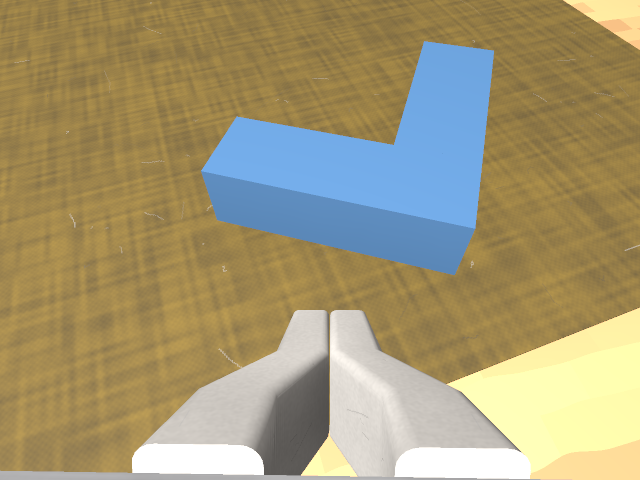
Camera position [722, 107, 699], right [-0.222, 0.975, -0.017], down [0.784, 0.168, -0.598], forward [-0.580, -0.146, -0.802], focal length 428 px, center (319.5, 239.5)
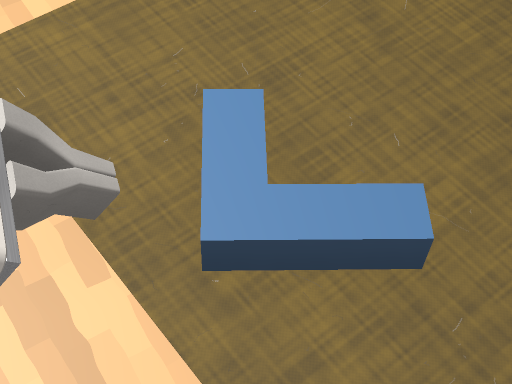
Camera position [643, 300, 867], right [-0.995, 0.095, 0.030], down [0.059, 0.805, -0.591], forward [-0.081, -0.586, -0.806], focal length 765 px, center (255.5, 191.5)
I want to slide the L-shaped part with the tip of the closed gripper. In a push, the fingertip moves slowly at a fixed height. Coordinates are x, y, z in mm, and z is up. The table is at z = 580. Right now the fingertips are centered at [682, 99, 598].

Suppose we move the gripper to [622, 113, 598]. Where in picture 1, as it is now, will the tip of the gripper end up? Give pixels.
[412, 186]

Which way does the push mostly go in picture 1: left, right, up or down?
up

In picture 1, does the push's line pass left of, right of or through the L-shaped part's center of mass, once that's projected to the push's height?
Right of it

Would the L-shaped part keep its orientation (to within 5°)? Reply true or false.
false

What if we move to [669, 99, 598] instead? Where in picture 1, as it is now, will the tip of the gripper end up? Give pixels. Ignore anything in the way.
[341, 303]

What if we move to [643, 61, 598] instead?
[238, 209]
